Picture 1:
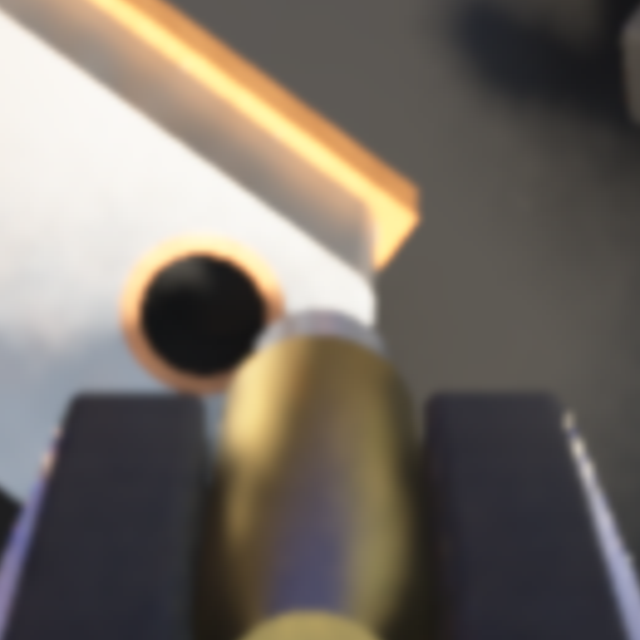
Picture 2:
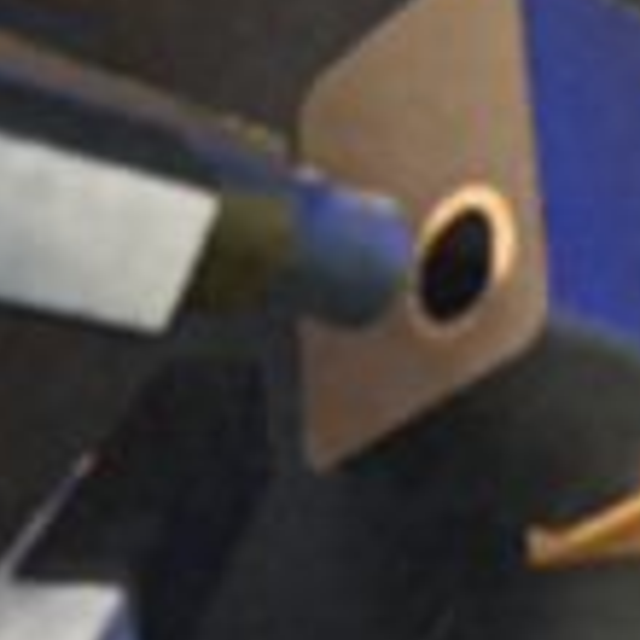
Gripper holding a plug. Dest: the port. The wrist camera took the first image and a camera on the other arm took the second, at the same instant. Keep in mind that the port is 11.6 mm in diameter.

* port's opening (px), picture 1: (203, 315)
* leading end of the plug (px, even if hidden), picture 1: (321, 366)
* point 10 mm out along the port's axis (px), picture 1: (191, 346)
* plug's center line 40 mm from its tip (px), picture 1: (314, 572)
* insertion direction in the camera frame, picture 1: [0.05, -0.25, 0.97]
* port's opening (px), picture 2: (456, 264)
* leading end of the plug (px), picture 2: (383, 270)
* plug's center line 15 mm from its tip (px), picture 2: (229, 220)
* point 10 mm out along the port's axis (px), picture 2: (371, 229)
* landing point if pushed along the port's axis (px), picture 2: (510, 320)
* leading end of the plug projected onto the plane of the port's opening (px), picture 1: (328, 320)
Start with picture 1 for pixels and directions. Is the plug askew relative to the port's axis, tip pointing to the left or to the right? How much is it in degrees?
left, 2°
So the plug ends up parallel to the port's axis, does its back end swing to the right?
no
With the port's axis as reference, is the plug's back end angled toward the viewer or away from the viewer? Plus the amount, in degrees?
away, 2°
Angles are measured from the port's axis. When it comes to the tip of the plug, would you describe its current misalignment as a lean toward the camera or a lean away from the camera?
Toward
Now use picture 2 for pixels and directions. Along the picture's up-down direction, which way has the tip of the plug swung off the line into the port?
Upward
